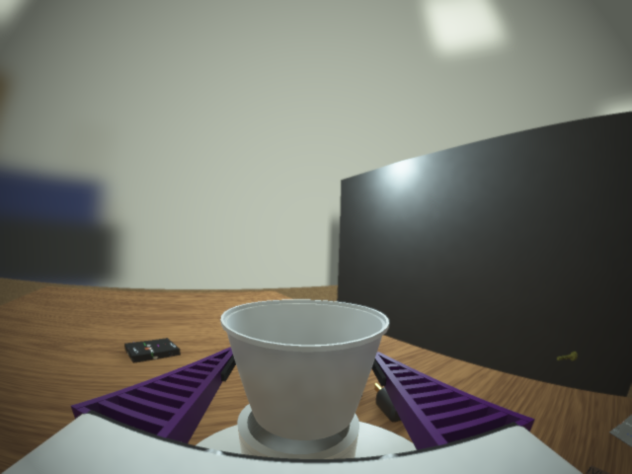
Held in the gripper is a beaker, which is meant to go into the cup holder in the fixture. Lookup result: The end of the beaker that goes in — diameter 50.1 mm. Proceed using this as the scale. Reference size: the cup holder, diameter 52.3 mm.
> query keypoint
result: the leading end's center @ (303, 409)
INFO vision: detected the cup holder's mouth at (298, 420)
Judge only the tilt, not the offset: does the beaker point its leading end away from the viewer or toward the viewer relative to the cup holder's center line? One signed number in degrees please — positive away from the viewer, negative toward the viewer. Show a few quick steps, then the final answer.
Leading end at (303, 409)
50 mm back along its center line: (304, 316)
If it were straight, that would be at (306, 316)
The difference has a component of 0.1 px toward the viewer
At about 0.57 px/mm, that's 0.1 / 0.57 = 0.2 mm
Its back end leans asin(0.2 / 50) = 0° that way
So: 0

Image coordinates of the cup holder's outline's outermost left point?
(247, 417)

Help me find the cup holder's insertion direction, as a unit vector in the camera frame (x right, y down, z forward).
[-0.03, 1.00, -0.04]

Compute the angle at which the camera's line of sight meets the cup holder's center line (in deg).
52

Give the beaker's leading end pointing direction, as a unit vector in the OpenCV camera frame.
[-0.02, 1.00, -0.03]

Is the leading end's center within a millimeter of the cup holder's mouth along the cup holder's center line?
No

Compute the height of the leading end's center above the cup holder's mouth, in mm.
8.2

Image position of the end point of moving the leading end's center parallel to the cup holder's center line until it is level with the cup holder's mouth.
(303, 421)

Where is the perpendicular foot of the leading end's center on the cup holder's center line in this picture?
(298, 408)
